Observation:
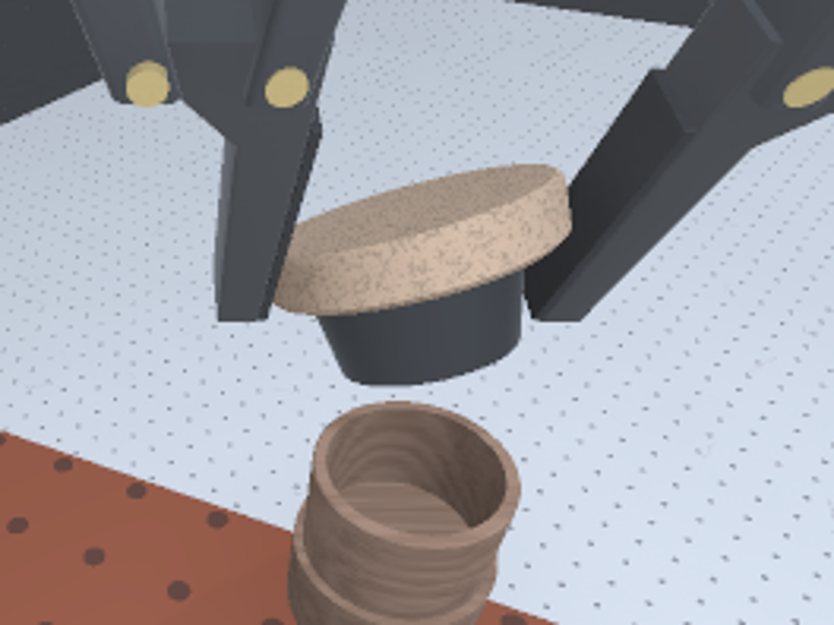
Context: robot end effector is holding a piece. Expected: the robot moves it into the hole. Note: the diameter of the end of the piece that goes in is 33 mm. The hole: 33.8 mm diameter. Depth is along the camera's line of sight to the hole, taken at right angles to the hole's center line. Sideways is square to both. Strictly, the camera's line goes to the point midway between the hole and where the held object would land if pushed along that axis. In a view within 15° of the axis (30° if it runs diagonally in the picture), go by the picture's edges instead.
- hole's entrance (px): [413, 466]
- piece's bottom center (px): [426, 351]
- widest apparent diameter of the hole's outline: 183 px
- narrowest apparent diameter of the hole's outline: 123 px
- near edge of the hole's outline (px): [397, 530]
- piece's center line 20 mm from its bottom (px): [404, 239]
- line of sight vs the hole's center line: 44°
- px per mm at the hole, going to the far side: 3.6
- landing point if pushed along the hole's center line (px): [397, 464]
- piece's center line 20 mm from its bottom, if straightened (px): [452, 251]
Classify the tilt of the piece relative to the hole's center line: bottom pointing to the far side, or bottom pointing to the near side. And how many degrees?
near side, 16°
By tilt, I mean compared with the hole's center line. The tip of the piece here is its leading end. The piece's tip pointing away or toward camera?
toward
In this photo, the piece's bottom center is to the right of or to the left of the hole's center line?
left
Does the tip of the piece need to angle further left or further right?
Further left
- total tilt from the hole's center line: 27°
